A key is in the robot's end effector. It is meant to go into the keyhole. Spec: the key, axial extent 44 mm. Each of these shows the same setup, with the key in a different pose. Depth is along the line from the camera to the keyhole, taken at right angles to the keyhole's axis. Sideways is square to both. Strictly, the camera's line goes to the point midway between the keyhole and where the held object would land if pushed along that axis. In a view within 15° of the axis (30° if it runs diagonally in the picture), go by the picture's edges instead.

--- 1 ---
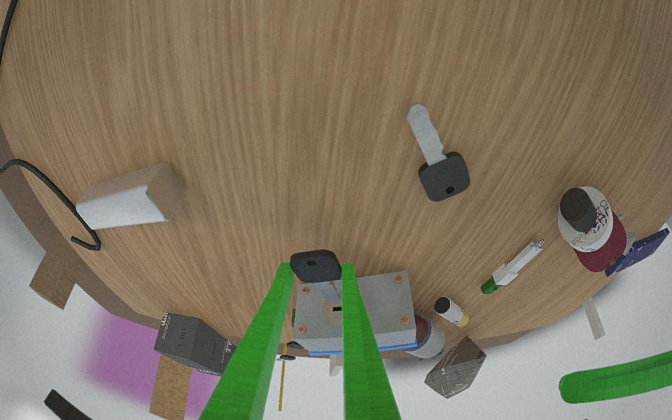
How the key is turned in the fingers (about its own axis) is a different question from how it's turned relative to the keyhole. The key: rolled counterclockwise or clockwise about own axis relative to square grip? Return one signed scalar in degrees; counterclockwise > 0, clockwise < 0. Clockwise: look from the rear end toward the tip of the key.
0
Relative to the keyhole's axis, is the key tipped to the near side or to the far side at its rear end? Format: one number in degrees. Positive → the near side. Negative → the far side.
0

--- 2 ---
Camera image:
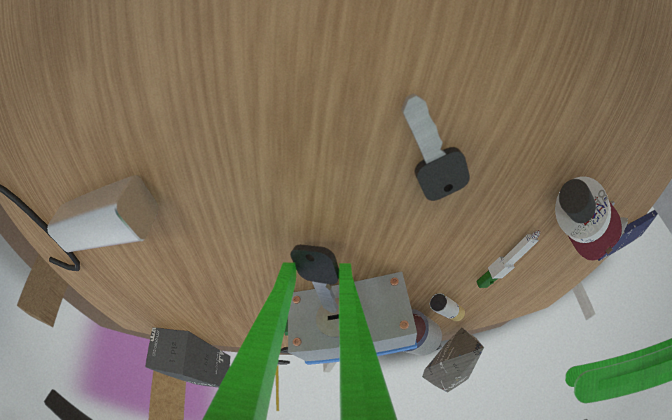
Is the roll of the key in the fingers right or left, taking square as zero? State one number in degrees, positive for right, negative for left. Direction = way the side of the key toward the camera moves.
-20
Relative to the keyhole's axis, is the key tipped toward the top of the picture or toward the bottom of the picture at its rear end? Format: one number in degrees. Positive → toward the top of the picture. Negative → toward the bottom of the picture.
14

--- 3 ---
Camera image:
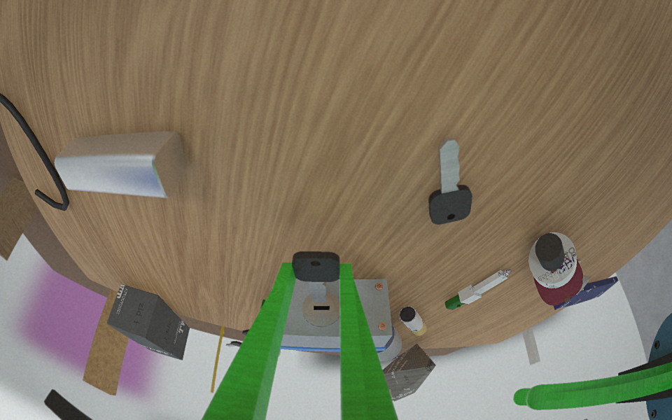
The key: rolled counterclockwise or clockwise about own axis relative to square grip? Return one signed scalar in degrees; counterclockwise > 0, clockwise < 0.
0
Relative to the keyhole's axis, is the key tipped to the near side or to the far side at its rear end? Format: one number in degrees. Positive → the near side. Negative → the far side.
0

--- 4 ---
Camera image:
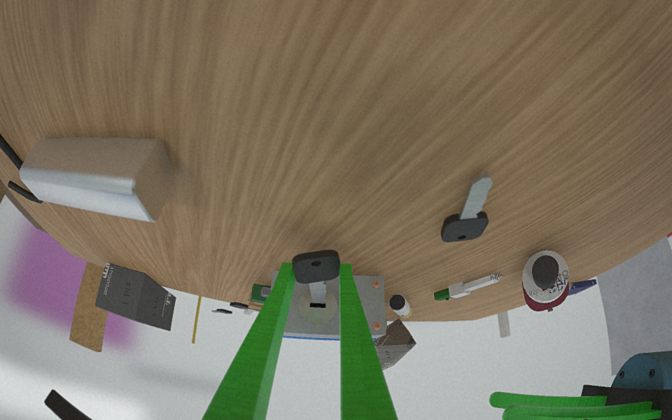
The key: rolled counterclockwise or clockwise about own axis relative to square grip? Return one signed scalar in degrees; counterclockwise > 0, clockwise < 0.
11
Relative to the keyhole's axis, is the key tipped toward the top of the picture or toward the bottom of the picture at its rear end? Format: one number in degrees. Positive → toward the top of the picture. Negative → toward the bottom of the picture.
11

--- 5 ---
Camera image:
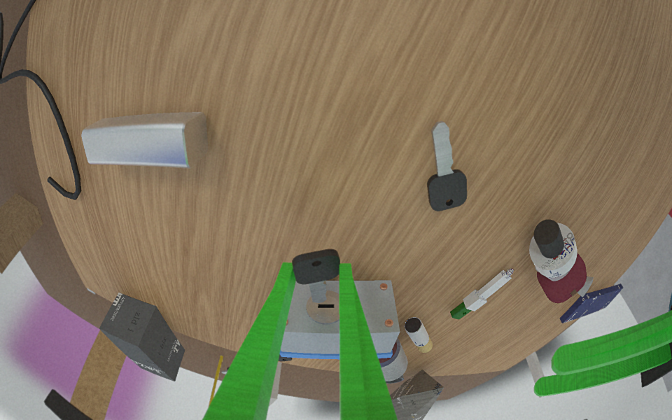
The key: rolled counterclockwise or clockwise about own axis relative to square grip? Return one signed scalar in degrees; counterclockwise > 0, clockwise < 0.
15
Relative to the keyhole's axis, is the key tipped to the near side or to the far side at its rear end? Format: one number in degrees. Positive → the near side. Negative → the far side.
11

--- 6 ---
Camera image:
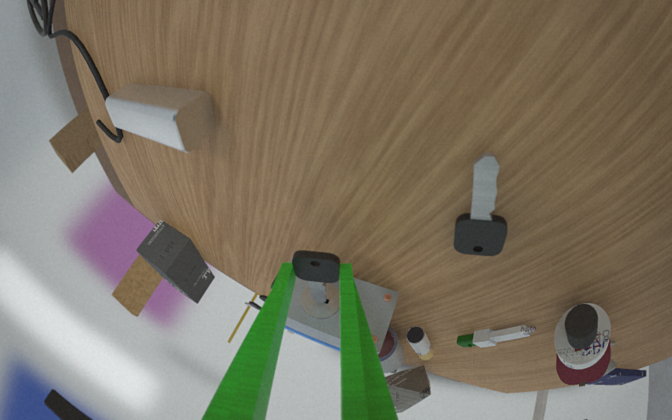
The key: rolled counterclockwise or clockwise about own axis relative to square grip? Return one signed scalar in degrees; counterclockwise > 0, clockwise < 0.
-6
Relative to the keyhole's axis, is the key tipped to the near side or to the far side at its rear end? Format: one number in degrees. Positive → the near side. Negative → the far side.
-3

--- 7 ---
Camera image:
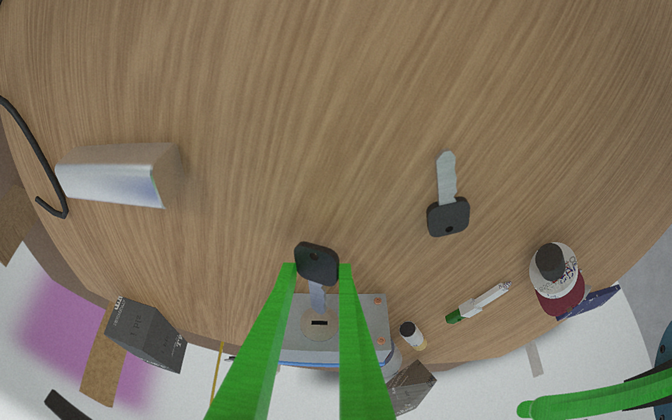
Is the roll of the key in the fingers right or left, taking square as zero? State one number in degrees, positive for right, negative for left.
-23
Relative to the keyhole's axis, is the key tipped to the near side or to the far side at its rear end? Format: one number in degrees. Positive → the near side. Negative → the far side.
-11

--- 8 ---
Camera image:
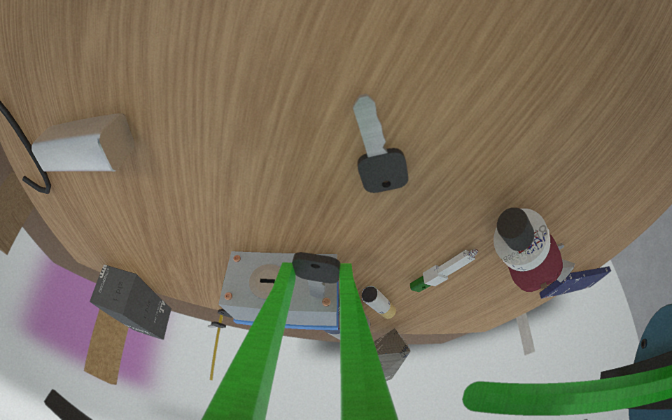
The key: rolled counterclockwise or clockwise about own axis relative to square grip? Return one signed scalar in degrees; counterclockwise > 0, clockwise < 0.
-8
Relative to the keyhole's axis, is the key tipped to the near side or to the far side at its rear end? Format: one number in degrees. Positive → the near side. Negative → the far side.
3
